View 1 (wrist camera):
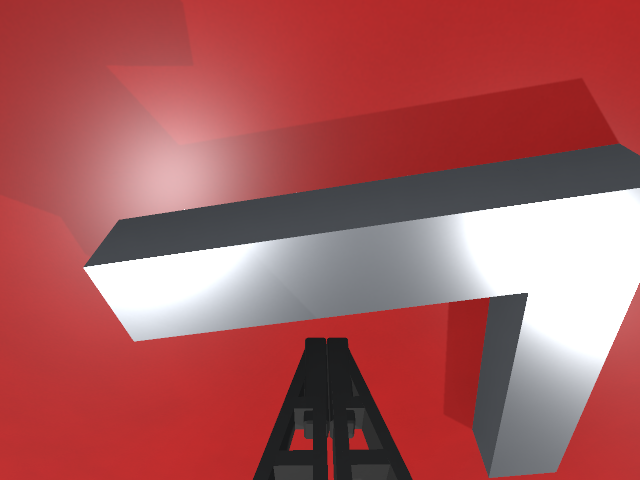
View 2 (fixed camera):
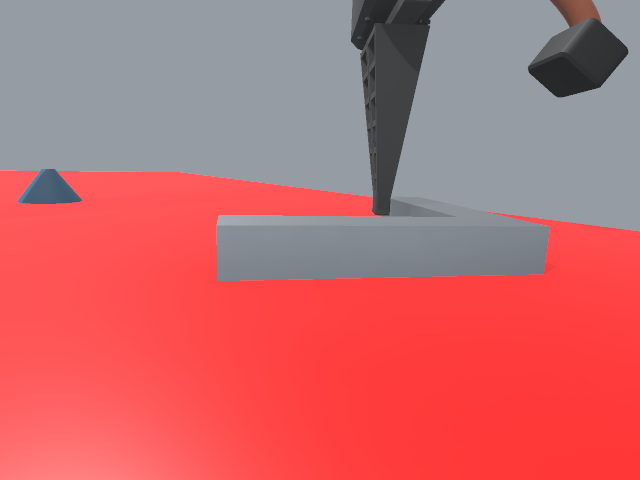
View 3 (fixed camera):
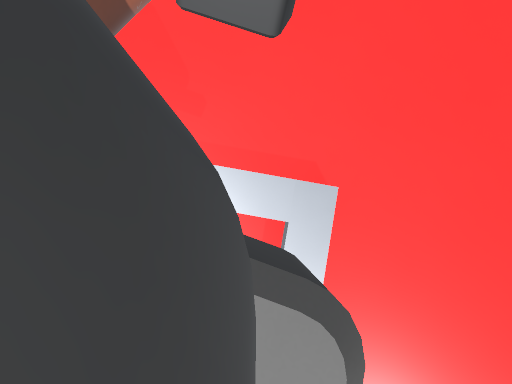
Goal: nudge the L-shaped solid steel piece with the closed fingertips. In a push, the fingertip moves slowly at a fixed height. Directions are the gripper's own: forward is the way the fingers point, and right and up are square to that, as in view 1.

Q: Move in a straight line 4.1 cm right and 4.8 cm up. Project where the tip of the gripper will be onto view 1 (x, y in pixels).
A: (513, 206)

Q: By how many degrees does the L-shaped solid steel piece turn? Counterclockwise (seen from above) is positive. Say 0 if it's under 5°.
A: -22
